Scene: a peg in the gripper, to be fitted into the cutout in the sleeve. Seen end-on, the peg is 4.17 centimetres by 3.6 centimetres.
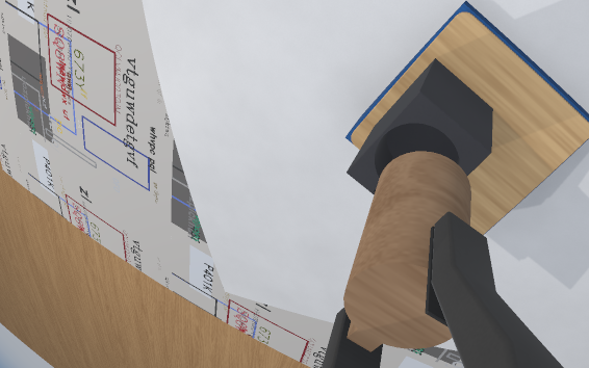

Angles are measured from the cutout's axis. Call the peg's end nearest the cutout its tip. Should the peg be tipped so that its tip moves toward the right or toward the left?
Its tip should move toward the right.
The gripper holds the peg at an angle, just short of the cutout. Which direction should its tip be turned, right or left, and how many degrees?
Right, 3 degrees
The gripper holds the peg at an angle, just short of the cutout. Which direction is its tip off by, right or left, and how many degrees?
Left, 3 degrees
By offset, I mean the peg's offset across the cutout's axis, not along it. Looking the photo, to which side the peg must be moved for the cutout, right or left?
Left
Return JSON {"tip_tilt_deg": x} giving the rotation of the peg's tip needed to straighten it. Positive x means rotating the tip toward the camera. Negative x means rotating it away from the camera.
{"tip_tilt_deg": -5}
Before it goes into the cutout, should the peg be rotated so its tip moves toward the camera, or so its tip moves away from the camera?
It should be rotated so its tip moves away from the camera.
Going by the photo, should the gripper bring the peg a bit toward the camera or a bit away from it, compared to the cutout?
A bit away from the camera, 3 mm.
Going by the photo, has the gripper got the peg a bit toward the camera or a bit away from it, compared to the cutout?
A bit toward the camera, 3 mm.
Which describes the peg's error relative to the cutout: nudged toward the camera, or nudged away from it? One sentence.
It's nudged toward the camera.
